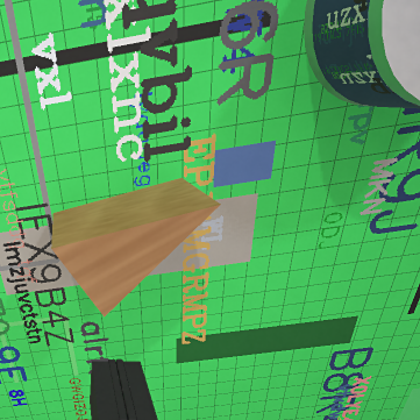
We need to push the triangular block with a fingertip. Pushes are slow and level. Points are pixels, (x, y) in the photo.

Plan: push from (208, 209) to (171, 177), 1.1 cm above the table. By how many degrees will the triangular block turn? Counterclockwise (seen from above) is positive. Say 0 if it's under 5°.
26
